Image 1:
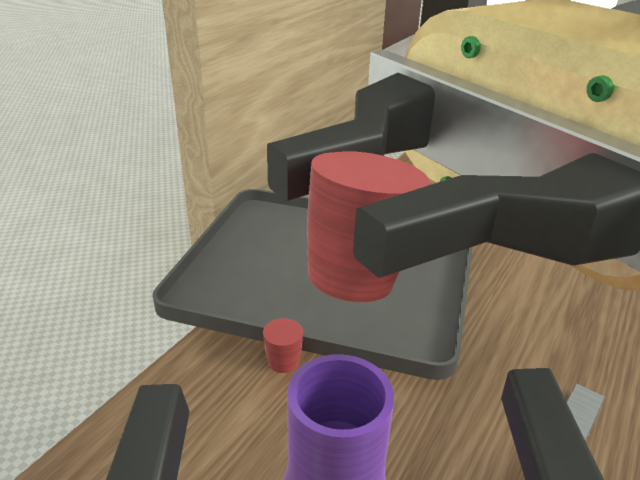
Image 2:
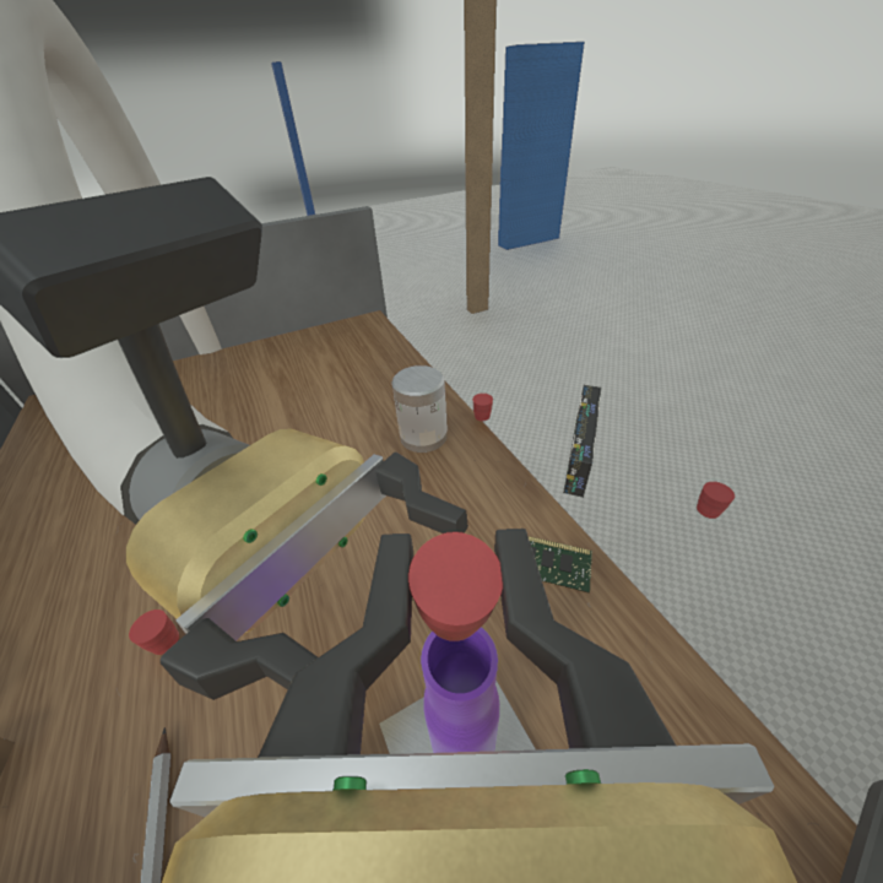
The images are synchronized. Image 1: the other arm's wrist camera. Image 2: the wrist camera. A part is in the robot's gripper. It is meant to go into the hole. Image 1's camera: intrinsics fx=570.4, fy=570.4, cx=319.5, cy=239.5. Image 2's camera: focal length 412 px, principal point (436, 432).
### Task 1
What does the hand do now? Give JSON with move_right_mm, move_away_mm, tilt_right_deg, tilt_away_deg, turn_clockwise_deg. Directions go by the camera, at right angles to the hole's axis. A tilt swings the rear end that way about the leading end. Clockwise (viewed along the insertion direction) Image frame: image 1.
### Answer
{"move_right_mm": -0.5, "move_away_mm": 0.8, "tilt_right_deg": -6, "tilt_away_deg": -8, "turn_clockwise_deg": 0}
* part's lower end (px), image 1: (350, 279)
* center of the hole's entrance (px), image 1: (340, 392)
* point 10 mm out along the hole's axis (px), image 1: (342, 363)
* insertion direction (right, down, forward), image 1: [-0.02, 0.84, 0.55]
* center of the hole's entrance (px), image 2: (459, 657)
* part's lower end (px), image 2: (453, 607)
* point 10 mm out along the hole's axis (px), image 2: (458, 645)
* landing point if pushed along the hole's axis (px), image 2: (456, 657)
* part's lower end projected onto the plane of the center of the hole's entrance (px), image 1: (342, 395)
